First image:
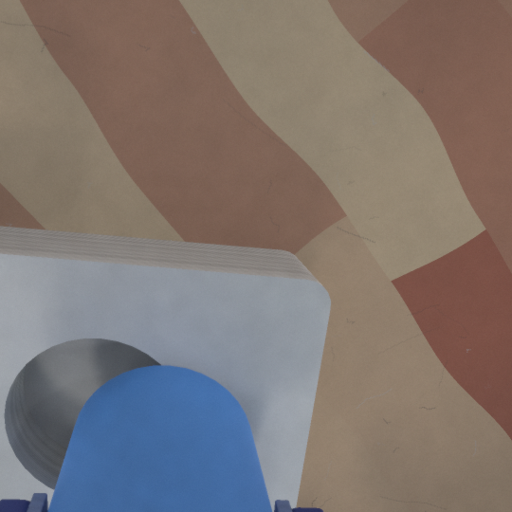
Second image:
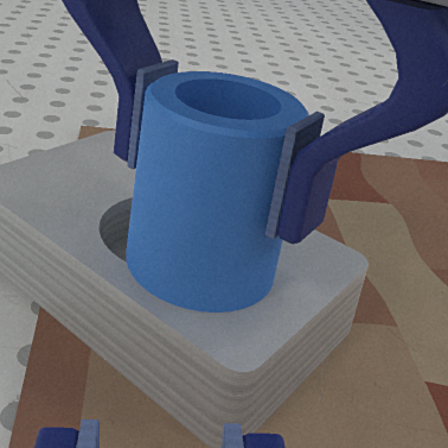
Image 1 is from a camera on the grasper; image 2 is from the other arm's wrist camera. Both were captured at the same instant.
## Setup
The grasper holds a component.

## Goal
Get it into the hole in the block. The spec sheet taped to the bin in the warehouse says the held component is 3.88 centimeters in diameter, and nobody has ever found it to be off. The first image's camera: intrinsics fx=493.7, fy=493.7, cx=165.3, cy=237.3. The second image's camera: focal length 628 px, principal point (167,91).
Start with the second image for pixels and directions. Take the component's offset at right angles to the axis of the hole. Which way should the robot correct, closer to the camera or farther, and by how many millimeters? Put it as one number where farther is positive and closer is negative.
+12 mm

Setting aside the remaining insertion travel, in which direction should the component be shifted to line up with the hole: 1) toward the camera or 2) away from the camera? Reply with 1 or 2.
2

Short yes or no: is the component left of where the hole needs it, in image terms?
No
